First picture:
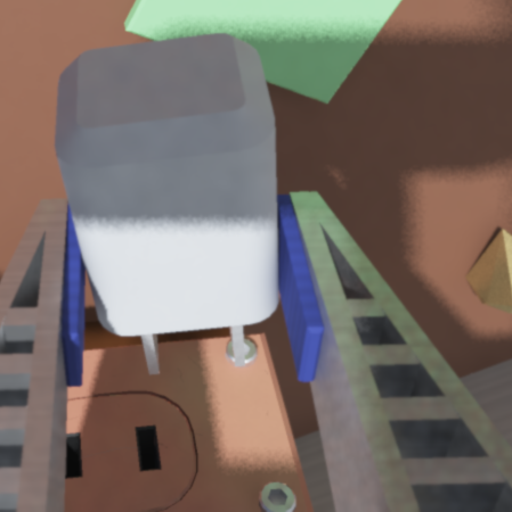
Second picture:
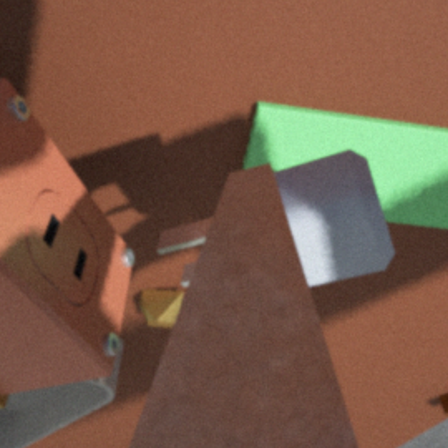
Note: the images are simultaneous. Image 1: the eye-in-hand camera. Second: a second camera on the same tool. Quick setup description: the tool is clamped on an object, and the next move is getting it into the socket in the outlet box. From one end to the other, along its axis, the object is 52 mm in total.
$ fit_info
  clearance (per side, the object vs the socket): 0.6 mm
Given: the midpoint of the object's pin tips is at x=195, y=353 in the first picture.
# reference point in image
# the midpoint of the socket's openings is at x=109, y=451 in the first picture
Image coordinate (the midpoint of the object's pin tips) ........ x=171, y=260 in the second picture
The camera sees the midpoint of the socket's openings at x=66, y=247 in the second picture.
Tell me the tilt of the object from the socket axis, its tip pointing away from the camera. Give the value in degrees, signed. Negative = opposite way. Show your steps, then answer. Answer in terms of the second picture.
If it were straight, the object would be seen about 70° from end-on
It's seen about 64° from end-on
Its tail end leans 70 - 64 = 6° towards the camera, so its tip points away from the camera
Final answer: 6
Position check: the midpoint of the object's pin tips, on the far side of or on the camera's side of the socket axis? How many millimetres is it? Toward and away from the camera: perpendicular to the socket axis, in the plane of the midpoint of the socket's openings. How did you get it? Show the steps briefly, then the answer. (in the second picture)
The second picture: tip at x=171, y=260, socket at x=66, y=247
The first picture: tip at x=195, y=353, socket at x=109, y=451
Let g be the gap along the axis, d the offset away from the second picture's camera, and s the offset downward in the second picture
s ≈ 8.6 mm
In the second picture it looks 23.4 mm out along the axis: 0.85 g + 0.52 d - 0.02 s = 23.4
In the first picture it looks 14.3 mm across the axis (right is positive): 0.72 d + 0.7 s = 14.3
Solving: g = 20.7 mm, d = 11.5 mm
Final answer: 11.5 mm to the far side
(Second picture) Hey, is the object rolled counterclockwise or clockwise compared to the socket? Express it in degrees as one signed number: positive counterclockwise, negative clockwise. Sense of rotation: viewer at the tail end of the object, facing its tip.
-4
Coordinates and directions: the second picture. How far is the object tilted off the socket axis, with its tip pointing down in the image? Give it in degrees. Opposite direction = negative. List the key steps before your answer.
Tip at x=171, y=260
50 mm back along its center line: x=371, y=207
If it were straight, that would be at x=372, y=215
The difference has a component of 8.0 px up in the image
At about 4.46 px/mm, that's 8.0 / 4.46 = 1.8 mm
Its tail end leans asin(1.8 / 50) = 2° that way, so its tip points down in the image
Final answer: 2
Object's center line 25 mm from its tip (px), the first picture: x=180, y=243
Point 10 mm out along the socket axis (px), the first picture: x=106, y=415
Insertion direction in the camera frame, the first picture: [0.05, 0.77, 0.64]
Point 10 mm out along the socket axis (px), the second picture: x=104, y=238
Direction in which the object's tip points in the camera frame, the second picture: [-0.92, 0.27, 0.29]
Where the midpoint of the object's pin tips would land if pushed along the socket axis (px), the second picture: x=97, y=276
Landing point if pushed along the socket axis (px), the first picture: x=194, y=432
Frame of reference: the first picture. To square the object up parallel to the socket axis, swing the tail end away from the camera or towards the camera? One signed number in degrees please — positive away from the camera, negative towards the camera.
3
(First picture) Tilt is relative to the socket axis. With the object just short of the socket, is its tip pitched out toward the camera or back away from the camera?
Back away from the camera
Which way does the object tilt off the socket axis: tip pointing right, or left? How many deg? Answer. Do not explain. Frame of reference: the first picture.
5 degrees right
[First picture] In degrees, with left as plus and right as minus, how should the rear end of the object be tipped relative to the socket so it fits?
-5°
